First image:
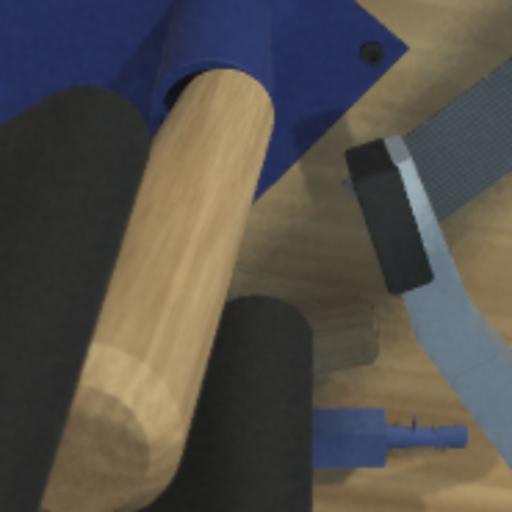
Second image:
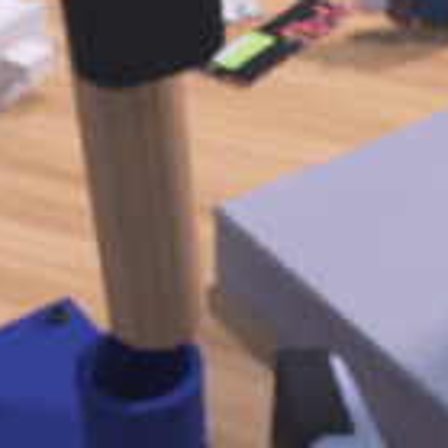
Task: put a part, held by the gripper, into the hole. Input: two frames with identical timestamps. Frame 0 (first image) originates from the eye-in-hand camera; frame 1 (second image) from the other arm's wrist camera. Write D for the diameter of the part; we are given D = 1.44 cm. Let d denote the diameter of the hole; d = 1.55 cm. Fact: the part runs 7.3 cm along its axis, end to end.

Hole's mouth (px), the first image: (211, 115)
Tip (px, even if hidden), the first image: (227, 111)
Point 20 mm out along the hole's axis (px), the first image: (203, 187)
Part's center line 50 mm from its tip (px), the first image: (151, 283)
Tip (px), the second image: (160, 330)
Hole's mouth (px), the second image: (138, 364)
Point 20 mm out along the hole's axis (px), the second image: (129, 257)
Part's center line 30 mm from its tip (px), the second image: (135, 138)
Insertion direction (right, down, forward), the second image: [0.06, 0.76, 0.65]
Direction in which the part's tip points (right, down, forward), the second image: [0.11, 0.86, 0.49]
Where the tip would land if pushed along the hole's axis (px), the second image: (161, 353)
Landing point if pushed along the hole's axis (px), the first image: (228, 97)
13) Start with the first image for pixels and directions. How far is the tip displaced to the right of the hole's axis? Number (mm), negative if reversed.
+2.4
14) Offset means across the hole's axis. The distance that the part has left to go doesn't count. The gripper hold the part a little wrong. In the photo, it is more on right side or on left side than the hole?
Right side
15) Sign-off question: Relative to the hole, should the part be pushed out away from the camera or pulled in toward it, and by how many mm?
Out away from the camera, 3.3 mm
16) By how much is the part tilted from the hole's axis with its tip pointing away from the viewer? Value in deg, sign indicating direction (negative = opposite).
+9
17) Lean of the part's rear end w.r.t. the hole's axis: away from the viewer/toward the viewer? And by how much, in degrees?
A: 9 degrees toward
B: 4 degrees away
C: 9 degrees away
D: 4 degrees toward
A
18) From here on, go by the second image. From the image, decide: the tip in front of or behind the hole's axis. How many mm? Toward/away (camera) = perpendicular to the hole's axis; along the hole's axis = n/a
Behind, 2.0 mm
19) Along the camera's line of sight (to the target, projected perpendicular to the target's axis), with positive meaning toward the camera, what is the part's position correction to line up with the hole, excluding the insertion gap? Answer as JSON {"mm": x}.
{"mm": 2.0}
